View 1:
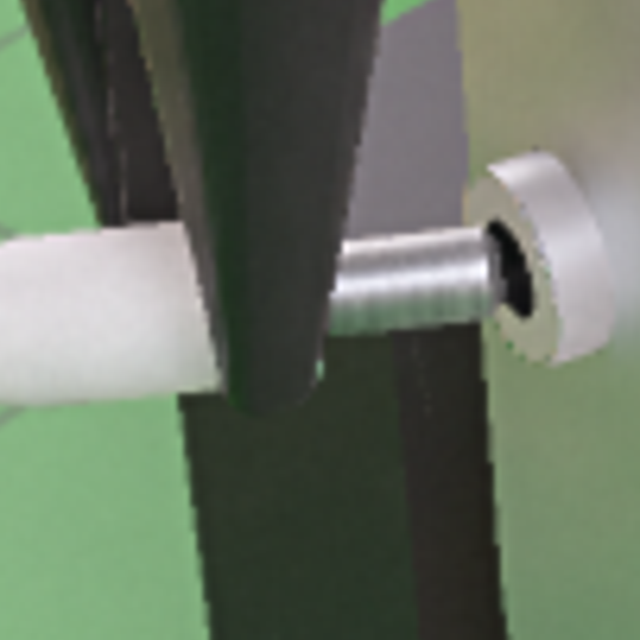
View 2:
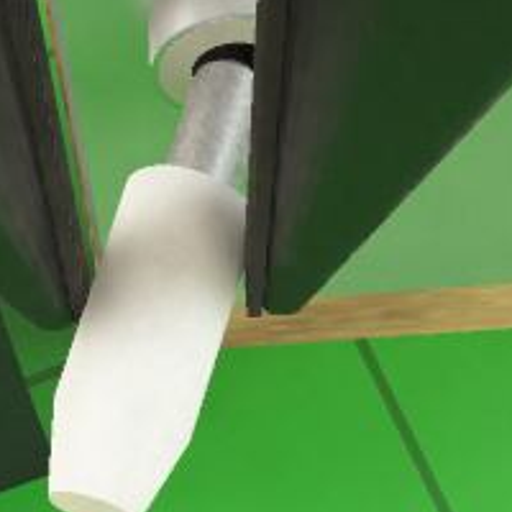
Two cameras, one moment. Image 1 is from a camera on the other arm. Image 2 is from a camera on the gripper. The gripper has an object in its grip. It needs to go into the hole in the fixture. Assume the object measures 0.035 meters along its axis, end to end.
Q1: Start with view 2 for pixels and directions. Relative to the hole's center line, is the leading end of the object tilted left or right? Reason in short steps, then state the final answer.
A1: Leading end at (234, 77)
30 mm back along its center line: (113, 445)
If it were straight, that would be at (260, 461)
The difference has a component of 144.7 px left
At about 14.22 px/mm, that's 144.7 / 14.22 = 10.2 mm
Its back end leans asin(10.2 / 30) = 20° that way, so its leading end points right
So: right
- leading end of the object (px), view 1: (498, 271)
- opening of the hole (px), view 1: (510, 269)
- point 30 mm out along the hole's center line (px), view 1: (45, 429)
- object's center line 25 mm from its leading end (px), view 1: (76, 319)
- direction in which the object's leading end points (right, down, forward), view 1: [0.99, -0.12, 0.06]
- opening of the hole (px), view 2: (233, 68)
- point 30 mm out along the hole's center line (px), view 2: (259, 451)
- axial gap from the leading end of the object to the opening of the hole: 0.8 mm
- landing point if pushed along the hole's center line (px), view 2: (233, 67)
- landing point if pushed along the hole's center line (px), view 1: (510, 267)
